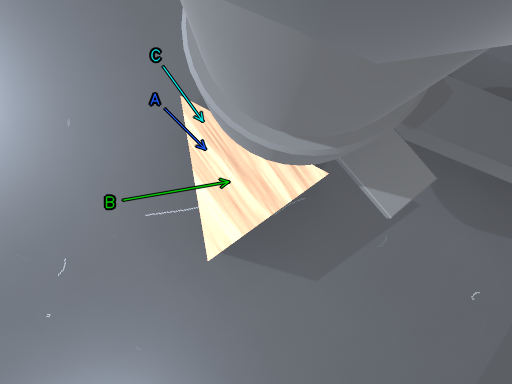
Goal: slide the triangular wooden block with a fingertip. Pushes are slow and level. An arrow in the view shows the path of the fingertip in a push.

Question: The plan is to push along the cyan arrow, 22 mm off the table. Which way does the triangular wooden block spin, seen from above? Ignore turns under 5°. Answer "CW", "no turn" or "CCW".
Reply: no turn
